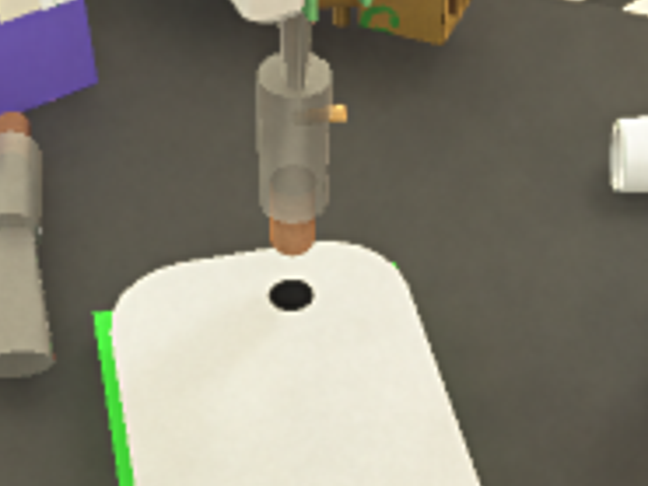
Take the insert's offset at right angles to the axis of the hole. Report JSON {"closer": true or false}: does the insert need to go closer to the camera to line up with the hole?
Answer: {"closer": true}

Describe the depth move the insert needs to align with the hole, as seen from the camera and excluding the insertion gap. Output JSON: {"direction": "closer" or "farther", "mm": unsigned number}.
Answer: {"direction": "closer", "mm": 1}

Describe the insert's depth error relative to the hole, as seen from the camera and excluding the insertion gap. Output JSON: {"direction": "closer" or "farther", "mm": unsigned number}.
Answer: {"direction": "farther", "mm": 1}

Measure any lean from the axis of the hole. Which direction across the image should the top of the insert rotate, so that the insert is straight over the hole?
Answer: Left
